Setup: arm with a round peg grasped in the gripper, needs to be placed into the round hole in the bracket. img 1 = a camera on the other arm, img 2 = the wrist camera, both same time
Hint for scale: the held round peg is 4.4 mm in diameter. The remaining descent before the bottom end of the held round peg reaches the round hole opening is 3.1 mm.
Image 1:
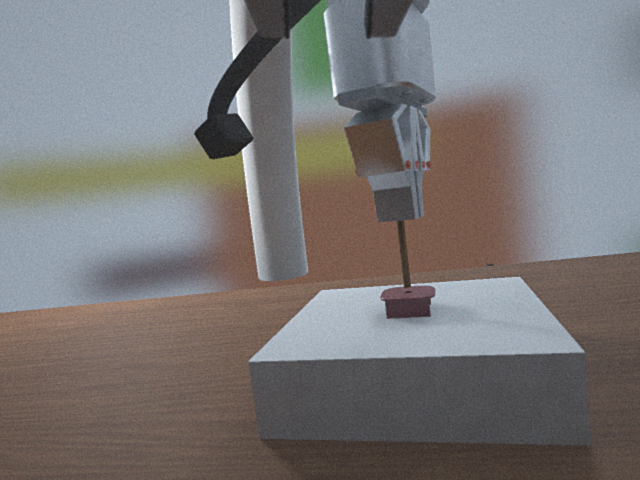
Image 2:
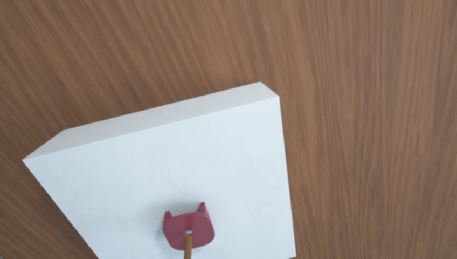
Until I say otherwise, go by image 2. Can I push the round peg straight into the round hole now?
Yes. It's lined up and straight, so push it straight in.
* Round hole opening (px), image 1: [408, 292]
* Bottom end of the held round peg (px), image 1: [407, 287]
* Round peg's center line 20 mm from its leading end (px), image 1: [403, 253]
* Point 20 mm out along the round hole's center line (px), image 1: [404, 258]
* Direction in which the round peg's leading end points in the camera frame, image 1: [0.13, 0.99, 0.10]
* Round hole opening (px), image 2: [188, 233]
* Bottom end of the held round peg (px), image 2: [188, 237]
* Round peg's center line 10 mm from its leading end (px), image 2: [187, 252]
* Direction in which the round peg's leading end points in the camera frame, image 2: [-0.13, -0.42, 0.90]
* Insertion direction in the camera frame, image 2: [-0.13, -0.42, 0.90]
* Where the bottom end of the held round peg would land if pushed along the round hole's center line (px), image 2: [188, 233]
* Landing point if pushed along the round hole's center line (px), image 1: [408, 292]
